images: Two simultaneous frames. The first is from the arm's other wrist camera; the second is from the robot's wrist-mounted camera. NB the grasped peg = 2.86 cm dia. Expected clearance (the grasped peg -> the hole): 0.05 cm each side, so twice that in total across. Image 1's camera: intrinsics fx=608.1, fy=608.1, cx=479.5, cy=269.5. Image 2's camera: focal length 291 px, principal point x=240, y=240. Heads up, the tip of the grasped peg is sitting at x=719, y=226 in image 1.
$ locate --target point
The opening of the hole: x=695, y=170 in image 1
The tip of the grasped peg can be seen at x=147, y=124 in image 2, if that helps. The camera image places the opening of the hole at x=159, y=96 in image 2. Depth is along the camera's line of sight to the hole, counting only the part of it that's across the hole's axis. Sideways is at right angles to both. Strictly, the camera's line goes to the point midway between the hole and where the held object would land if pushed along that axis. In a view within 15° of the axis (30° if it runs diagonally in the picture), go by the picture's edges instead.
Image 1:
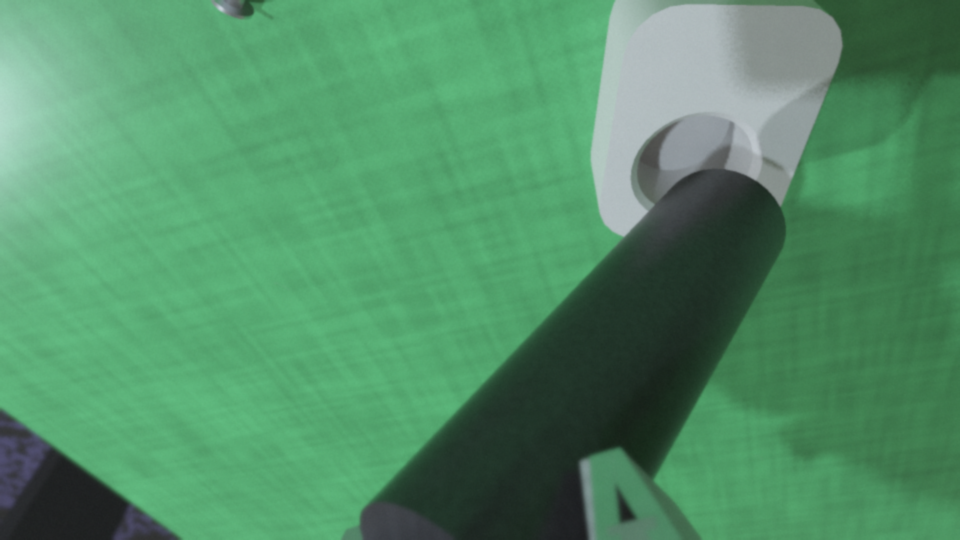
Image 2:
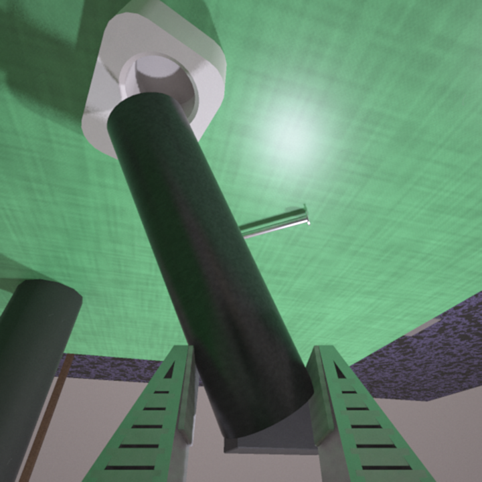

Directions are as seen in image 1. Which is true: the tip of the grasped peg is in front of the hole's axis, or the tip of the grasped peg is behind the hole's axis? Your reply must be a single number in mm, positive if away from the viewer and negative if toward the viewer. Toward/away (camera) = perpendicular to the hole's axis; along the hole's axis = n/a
0.3

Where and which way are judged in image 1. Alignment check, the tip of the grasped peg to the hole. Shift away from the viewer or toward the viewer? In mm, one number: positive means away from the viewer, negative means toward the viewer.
-0.3

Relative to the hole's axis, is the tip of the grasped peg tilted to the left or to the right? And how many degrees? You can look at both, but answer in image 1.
Right, 25.5 degrees

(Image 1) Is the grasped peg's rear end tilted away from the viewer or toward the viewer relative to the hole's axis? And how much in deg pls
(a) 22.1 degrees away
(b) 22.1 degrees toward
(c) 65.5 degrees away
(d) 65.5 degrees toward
b

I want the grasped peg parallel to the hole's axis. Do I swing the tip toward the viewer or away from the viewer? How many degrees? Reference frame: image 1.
Toward, 22.1 degrees
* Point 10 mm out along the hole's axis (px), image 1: x=704, y=191
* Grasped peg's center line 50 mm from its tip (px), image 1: x=629, y=346
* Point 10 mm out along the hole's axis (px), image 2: x=155, y=107
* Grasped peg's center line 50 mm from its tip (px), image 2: x=197, y=241
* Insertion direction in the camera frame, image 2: [0.00, -0.77, 0.64]
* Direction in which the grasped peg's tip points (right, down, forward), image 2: [-0.41, -0.87, 0.26]
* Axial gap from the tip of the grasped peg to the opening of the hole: 24.0 mm
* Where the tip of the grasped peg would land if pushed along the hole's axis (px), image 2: x=159, y=95
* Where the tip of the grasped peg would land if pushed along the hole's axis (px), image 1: x=696, y=170

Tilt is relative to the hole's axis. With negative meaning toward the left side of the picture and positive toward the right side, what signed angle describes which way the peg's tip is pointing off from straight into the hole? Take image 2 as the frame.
-32.8°
